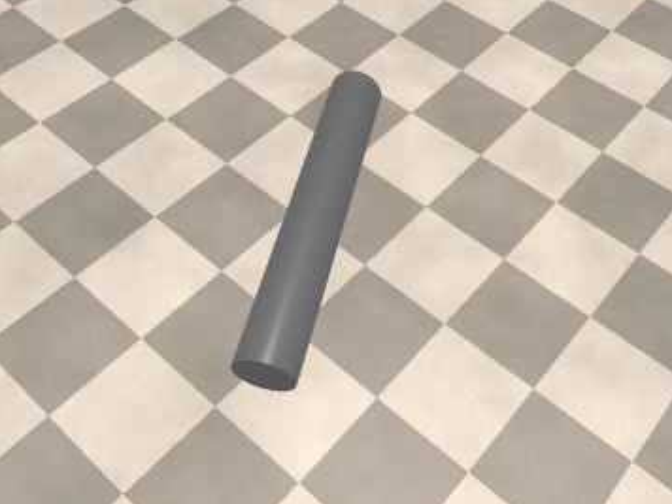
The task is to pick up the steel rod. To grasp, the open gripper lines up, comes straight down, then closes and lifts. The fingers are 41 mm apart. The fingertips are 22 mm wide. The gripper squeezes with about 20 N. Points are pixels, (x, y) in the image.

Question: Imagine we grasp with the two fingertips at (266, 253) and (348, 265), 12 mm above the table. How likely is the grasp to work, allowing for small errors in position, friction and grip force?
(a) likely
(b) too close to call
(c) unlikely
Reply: b
